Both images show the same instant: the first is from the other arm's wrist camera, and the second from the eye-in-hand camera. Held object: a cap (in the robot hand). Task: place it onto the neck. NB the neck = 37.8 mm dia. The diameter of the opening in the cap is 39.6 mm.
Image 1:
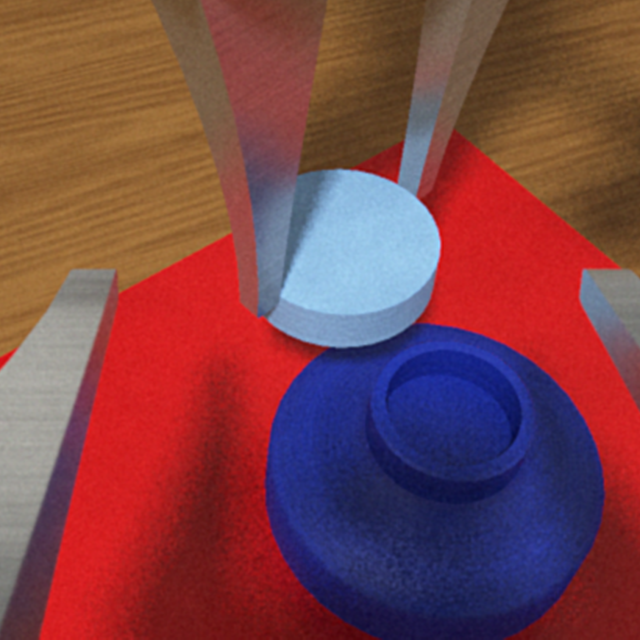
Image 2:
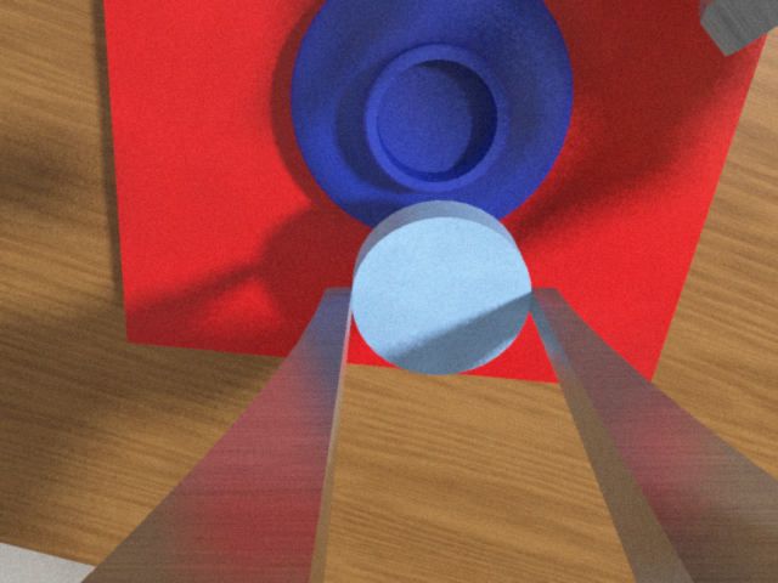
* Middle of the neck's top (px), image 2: [437, 123]
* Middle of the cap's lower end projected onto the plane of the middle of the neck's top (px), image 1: [332, 307]
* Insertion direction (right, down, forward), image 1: [-0.05, 0.63, 0.78]
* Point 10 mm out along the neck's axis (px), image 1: [461, 381]
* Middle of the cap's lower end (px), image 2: [437, 280]
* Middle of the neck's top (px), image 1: [453, 405]
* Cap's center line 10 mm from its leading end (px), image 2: [440, 298]
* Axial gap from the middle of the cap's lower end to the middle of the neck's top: 1.36 cm
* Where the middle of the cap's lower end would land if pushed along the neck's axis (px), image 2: [434, 260]
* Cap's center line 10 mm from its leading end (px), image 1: [340, 242]
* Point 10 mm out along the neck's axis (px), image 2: [439, 131]
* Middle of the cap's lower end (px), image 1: [338, 272]
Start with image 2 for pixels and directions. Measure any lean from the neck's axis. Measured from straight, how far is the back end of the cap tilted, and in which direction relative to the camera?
3°, away from the camera
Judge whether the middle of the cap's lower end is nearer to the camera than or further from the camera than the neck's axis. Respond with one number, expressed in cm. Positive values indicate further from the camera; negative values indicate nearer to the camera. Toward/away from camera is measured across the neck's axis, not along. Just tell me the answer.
+3.69
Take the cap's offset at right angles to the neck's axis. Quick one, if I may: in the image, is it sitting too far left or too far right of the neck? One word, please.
left
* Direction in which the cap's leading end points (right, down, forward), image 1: [-0.01, 0.65, 0.76]
